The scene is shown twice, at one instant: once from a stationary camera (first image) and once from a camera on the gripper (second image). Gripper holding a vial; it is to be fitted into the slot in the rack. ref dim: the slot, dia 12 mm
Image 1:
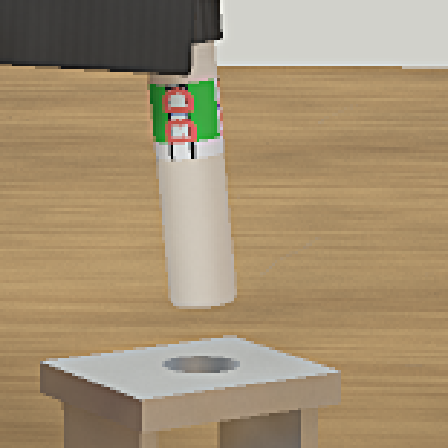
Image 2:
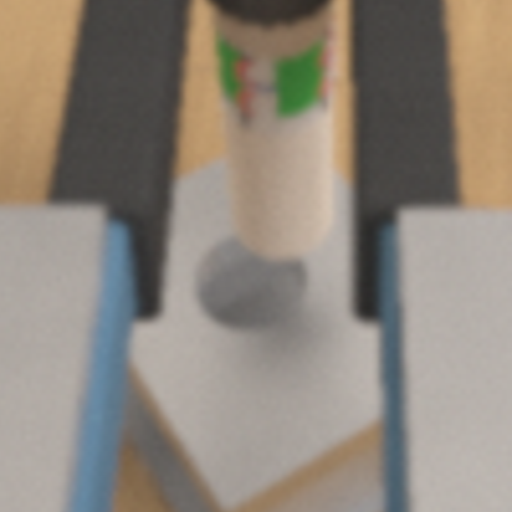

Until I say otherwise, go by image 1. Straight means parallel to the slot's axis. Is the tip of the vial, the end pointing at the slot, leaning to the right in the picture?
Yes

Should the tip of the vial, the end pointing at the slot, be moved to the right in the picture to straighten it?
No

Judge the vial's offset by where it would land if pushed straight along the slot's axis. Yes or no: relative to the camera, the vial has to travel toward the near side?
No
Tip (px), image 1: [203, 302]
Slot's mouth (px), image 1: [201, 364]
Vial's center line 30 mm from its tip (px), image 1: [185, 107]
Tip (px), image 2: [282, 217]
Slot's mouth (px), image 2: [250, 280]
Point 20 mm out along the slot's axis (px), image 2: [244, 163]
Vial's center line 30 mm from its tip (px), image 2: [274, 39]
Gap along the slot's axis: 11 mm
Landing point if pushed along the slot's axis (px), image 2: [284, 277]
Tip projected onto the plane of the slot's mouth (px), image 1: [203, 369]
